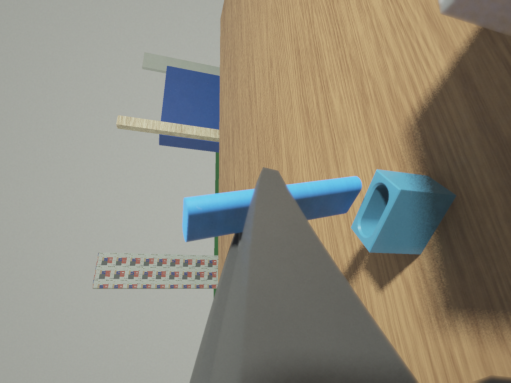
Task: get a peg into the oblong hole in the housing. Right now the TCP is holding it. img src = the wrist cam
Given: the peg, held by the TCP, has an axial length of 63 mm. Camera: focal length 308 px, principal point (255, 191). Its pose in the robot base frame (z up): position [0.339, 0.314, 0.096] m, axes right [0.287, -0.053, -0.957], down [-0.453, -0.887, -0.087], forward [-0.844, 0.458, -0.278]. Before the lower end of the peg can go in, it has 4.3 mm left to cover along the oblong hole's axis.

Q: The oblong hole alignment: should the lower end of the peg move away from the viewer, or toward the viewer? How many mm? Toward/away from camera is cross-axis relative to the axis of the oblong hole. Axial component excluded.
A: toward, 9 mm
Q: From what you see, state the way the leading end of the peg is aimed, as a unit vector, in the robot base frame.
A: [0.00, 0.23, -0.97]
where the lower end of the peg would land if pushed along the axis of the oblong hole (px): (358, 196)
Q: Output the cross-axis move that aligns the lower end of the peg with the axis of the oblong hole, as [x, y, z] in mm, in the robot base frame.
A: [5.4, -8.5, 0.0]
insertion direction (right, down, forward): [0.96, 0.09, 0.28]
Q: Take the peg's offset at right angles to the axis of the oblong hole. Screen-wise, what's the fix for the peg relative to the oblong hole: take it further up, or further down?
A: Take it further down on the screen.
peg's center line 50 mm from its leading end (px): (226, 214)
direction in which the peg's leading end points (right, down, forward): [0.92, -0.12, 0.37]
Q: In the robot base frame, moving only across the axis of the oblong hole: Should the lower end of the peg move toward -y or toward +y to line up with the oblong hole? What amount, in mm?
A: -y, 9 mm
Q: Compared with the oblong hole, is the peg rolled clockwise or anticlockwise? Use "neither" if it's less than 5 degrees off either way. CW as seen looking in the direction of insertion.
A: clockwise
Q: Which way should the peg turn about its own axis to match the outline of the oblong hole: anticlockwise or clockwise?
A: anticlockwise
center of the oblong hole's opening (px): (372, 210)
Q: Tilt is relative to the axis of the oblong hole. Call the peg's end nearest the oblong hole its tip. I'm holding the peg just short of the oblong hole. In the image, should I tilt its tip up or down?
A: Down
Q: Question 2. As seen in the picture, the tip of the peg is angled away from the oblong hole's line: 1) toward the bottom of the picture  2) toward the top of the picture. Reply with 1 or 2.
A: 2
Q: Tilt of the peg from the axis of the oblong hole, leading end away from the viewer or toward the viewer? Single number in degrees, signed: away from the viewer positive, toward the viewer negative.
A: 6.1
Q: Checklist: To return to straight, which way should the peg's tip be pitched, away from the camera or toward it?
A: The tip should be pitched 6.1° toward the camera.
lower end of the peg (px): (349, 195)
